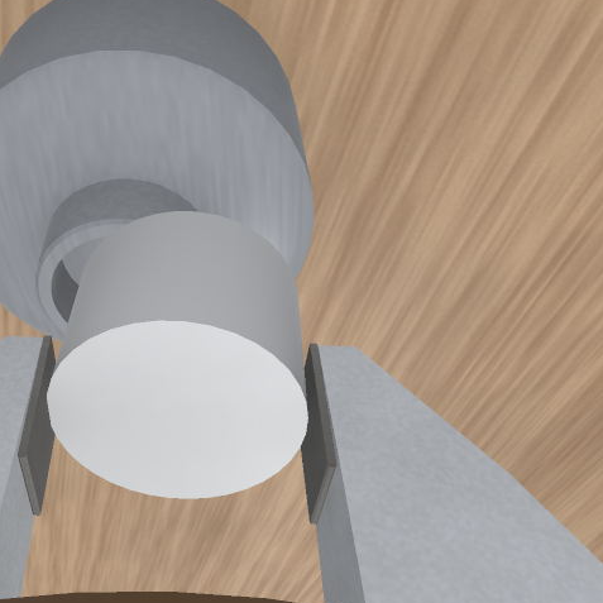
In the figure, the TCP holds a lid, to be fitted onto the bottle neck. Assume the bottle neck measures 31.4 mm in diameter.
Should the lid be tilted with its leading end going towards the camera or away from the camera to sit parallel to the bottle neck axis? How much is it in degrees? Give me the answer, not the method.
towards, 3 degrees

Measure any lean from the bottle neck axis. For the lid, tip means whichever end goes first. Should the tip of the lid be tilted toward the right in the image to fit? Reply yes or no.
no

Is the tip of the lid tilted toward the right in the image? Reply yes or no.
yes

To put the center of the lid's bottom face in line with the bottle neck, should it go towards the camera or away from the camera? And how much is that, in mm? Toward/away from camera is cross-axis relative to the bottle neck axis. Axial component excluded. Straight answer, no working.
away, 3 mm

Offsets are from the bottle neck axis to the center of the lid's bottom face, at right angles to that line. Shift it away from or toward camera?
Away
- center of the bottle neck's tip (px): (124, 295)
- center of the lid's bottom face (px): (188, 306)
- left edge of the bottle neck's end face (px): (38, 289)
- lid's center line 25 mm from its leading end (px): (176, 416)
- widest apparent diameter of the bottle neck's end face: 173 px
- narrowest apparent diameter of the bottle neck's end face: 129 px
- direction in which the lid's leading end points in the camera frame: [0.08, -0.69, 0.72]
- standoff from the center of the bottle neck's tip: 5 mm
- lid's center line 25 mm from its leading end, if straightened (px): (185, 423)
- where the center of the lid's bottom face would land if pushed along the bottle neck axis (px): (188, 286)
